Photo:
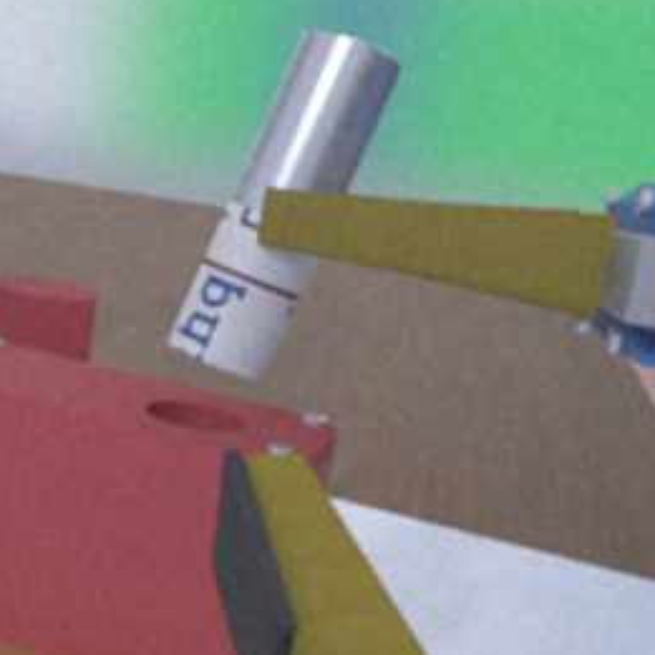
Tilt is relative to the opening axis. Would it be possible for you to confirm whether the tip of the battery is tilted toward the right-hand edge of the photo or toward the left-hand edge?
It is tilted toward the left-hand edge.

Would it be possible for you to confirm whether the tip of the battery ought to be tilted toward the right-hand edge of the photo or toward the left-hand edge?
It ought to be tilted toward the right-hand edge.

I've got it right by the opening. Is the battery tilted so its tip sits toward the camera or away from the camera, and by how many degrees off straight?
Tip toward the camera, 7.6°

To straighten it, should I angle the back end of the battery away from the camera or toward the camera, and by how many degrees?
Toward the camera, 7.6 degrees

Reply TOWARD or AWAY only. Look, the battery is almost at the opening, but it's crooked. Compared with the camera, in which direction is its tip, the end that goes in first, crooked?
TOWARD

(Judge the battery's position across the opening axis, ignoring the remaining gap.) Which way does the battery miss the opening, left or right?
right
